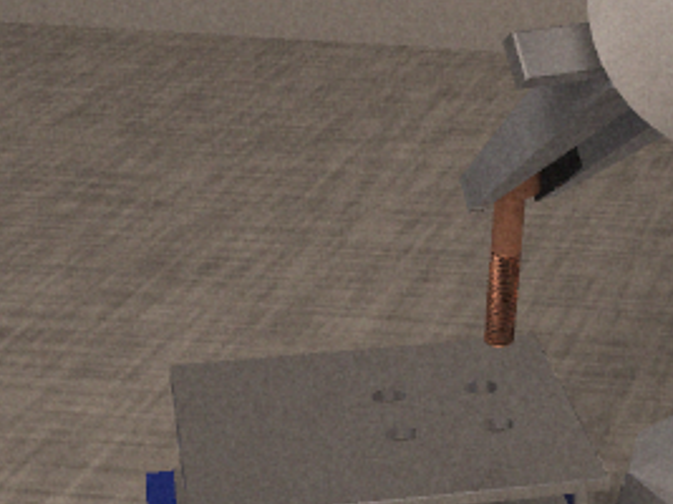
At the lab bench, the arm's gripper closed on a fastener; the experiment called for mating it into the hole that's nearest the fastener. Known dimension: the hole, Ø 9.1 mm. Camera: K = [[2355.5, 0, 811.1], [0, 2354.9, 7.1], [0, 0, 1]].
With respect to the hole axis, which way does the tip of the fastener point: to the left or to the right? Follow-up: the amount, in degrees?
left, 4°
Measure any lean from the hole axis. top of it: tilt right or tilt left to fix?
left
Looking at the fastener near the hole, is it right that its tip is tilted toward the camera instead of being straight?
No
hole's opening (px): (497,424)
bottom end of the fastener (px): (498,340)
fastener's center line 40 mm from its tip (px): (509,202)
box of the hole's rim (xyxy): [480, 417, 515, 431]
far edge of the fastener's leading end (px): (499,332)
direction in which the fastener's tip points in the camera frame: [-0.12, 0.92, 0.38]
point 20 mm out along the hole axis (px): (497,352)
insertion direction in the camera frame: [-0.03, 0.97, 0.24]
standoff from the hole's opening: 23 mm
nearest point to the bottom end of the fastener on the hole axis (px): (497,341)
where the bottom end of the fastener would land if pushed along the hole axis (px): (499,423)
